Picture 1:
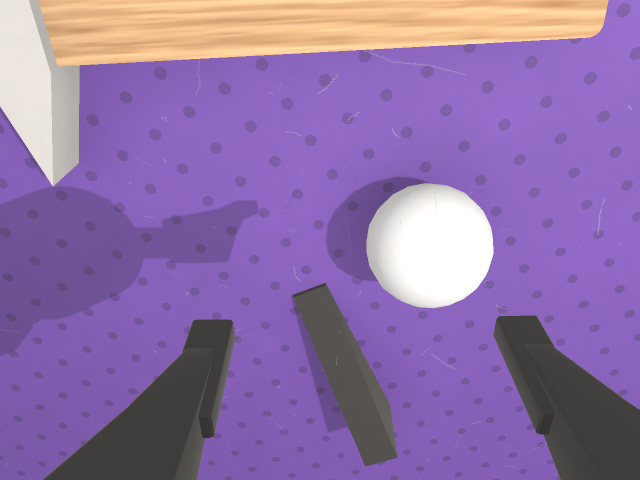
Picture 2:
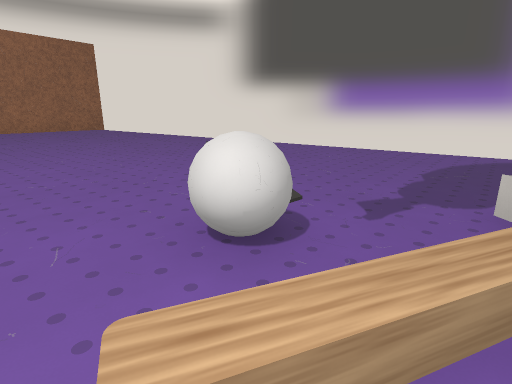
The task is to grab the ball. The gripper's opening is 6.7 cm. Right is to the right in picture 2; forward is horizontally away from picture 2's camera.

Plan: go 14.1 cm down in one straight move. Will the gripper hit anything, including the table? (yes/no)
no
